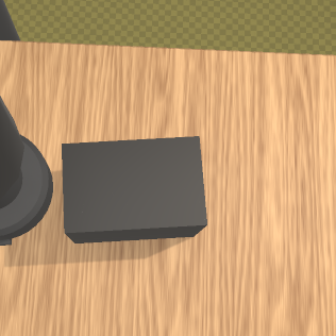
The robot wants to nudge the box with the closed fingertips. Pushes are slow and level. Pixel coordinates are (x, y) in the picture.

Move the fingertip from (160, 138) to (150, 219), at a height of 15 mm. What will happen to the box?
It slides, and turns clockwise by about 30° (seen from above).

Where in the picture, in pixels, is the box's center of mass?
(132, 193)

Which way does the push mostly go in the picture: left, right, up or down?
down
